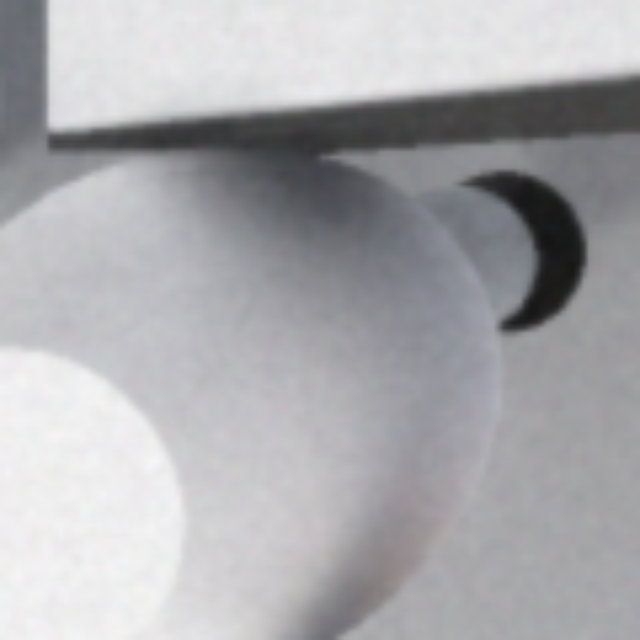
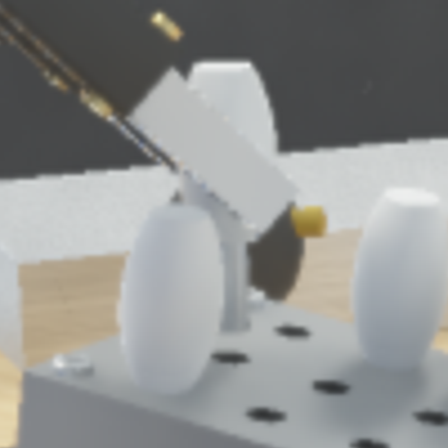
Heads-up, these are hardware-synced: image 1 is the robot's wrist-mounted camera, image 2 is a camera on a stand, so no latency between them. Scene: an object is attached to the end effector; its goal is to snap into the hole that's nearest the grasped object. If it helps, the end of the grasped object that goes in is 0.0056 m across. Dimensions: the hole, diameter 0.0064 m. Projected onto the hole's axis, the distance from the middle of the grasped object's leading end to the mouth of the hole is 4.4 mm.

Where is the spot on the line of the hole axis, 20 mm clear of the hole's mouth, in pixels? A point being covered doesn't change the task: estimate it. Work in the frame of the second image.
[242, 238]
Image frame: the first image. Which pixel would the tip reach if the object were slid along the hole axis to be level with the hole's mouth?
[500, 257]
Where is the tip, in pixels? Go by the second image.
[232, 330]
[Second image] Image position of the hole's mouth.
[229, 357]
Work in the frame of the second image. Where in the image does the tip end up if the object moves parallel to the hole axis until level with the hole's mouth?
[229, 356]
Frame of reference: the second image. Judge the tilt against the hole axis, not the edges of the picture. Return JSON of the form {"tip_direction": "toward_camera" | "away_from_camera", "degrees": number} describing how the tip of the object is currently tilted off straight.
{"tip_direction": "toward_camera", "degrees": 6}
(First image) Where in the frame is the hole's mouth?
[502, 252]
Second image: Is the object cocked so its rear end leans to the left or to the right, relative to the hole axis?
left
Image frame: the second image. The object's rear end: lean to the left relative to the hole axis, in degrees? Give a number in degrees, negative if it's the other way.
8
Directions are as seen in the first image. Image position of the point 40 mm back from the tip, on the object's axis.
[63, 487]
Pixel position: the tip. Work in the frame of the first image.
[460, 257]
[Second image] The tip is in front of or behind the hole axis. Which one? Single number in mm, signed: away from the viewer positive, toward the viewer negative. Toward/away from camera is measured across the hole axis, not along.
0.2
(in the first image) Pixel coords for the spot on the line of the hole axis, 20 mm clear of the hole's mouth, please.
[299, 252]
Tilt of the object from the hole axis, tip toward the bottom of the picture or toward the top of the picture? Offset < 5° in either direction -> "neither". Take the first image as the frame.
up
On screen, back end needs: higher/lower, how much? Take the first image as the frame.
Higher, 9°
